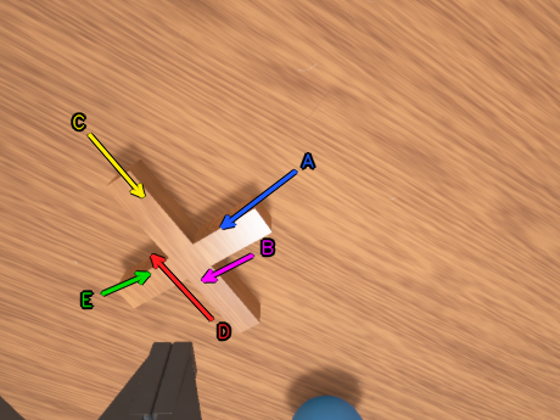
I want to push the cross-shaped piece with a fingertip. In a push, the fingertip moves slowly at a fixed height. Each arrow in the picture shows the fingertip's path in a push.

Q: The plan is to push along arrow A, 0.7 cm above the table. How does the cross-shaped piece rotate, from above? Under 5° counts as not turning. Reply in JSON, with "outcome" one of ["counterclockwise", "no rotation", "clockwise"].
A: {"outcome": "no rotation"}
